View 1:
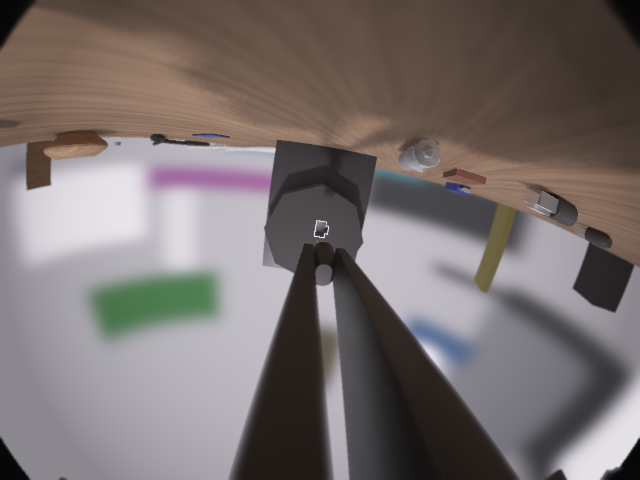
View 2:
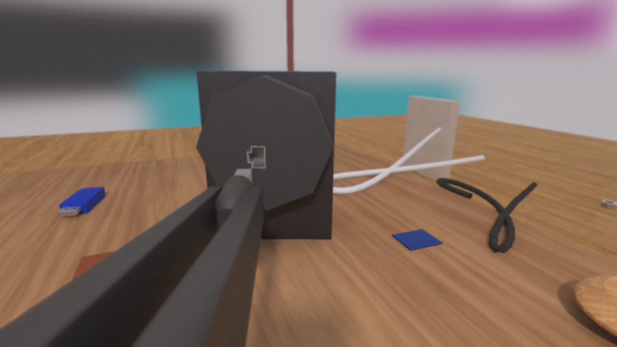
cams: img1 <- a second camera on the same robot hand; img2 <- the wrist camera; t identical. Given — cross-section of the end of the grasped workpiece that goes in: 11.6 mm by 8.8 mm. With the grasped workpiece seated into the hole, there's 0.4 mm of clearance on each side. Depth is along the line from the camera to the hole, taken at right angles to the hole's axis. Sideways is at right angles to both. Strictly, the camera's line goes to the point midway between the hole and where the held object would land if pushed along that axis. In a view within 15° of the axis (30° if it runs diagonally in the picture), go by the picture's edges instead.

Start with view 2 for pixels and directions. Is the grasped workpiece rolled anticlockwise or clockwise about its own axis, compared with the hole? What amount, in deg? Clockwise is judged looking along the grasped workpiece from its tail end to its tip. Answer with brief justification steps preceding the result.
Across its tip, its midline runs from (236, 180) to (254, 180)
Matched to the hole, that would run from (236, 180) to (254, 180)
So it's rolled about 0°
Final answer: 0 degrees
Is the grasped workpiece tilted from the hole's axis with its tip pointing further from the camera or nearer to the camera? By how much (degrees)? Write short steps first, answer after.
If it were straight, the grasped workpiece would be seen about 22° from end-on
It's seen about 23° from end-on
Its tail end leans 23 - 22 = 1° further from the camera, so its tip points nearer to the camera
Final answer: nearer, 1 degree
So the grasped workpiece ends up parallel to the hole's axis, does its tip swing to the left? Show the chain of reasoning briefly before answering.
Tip at (245, 180)
30 mm back along its center line: (233, 208)
If it were straight, that would be at (231, 205)
The difference has a component of 3.5 px to the right
At about 2.61 px/mm, that's 3.5 / 2.61 = 1.3 mm
Its tail end leans asin(1.3 / 30) = 2° that way, so its tip points to the left
Final answer: no
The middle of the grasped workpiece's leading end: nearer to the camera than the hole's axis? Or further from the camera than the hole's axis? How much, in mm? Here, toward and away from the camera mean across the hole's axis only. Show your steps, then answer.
View 2: tip at (245, 180), hole at (258, 157)
View 1: tip at (321, 248), hole at (320, 229)
Let g be the gap along the axis, d the offset away from view 2's camera, and s the offset to the right in view 2
s ≈ 0.1 mm
In view 2 it looks 12.4 mm out along the axis: 0.3 g + 0.95 d = 12.4
In view 1 it looks 11.6 mm out along the axis: 0.27 g - 0.67 d - 0.69 s = 11.6
Solving: g = 42.4 mm, d = -0.3 mm
Final answer: nearer, 0.3 mm
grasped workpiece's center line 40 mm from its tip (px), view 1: (323, 274)
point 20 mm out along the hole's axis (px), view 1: (321, 236)
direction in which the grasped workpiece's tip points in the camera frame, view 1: [-0.01, -0.28, 0.96]
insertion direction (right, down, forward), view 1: [-0.03, -0.33, 0.95]
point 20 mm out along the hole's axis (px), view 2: (252, 166)
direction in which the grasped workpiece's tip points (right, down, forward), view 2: [-0.03, -0.34, 0.94]
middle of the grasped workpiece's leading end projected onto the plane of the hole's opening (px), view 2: (258, 156)
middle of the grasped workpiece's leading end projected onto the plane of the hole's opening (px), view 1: (320, 229)
